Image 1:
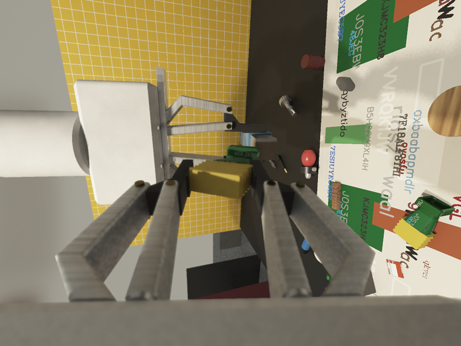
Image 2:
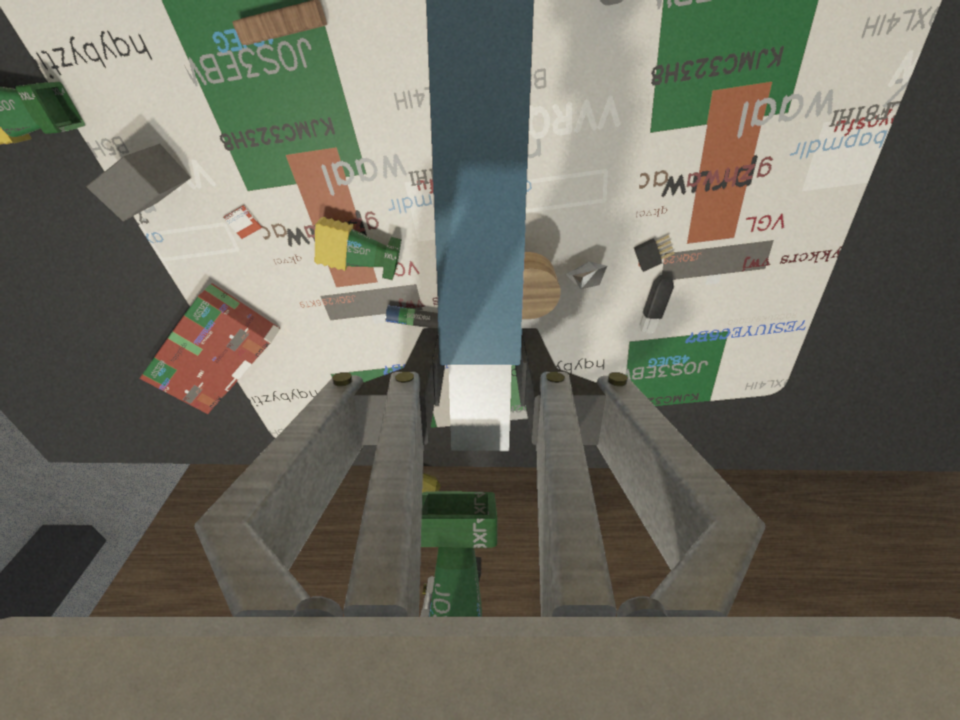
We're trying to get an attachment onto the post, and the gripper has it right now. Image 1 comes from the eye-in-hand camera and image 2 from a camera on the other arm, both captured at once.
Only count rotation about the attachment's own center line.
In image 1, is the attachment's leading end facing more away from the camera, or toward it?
Away
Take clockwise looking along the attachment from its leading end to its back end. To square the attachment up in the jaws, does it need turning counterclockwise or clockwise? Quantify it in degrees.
0°
